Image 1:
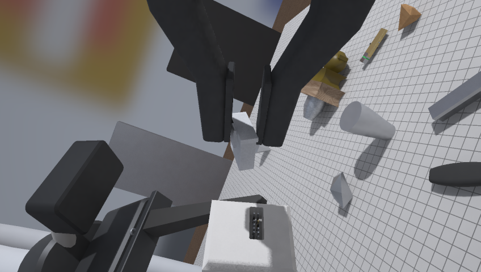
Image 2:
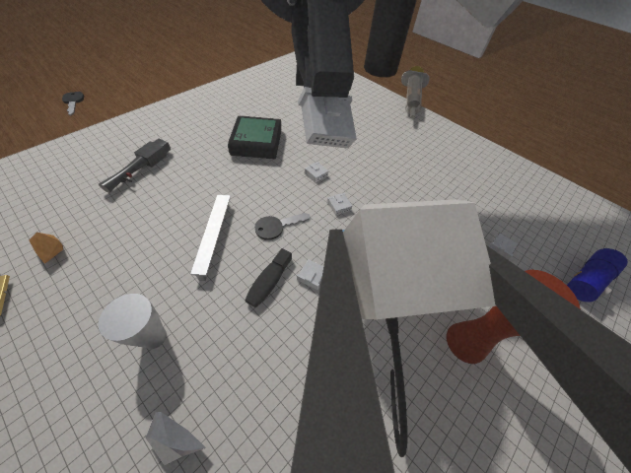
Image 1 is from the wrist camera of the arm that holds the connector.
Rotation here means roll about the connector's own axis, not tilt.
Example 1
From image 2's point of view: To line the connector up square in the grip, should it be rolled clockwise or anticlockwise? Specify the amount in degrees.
17° anticlockwise

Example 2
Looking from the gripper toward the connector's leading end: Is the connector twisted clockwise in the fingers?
no

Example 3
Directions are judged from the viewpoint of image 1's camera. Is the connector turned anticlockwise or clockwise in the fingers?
anticlockwise
